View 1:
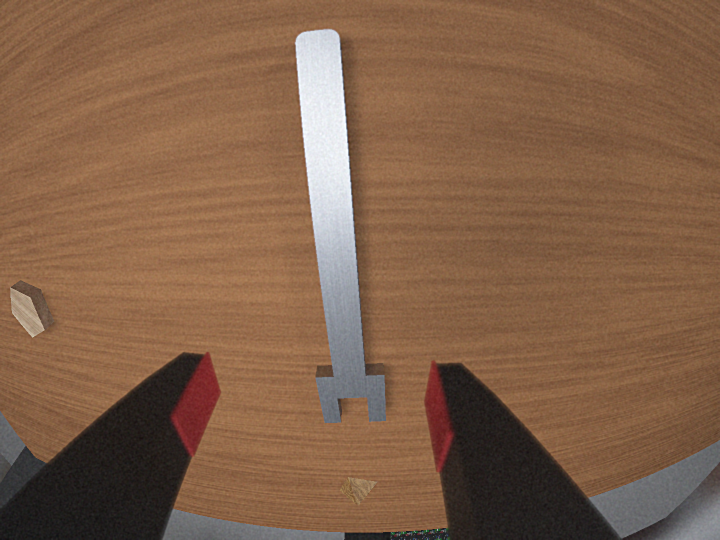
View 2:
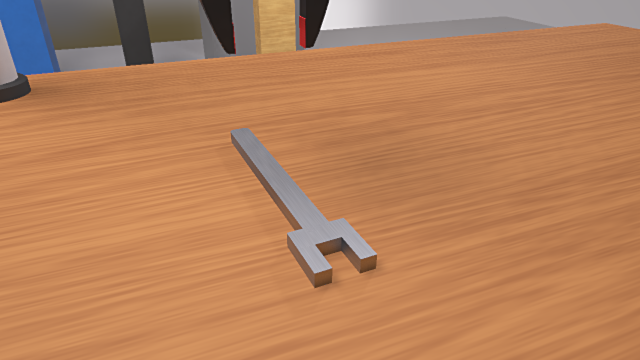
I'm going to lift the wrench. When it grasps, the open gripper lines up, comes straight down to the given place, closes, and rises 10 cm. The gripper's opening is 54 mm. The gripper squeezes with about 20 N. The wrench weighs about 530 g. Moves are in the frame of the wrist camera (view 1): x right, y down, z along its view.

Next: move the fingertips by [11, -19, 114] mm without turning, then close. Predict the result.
It's held firmly, and lifts cleanly.

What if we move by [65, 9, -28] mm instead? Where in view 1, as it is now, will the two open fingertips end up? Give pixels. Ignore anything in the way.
[510, 461] and [687, 415]

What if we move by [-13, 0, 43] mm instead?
[227, 339] and [369, 345]
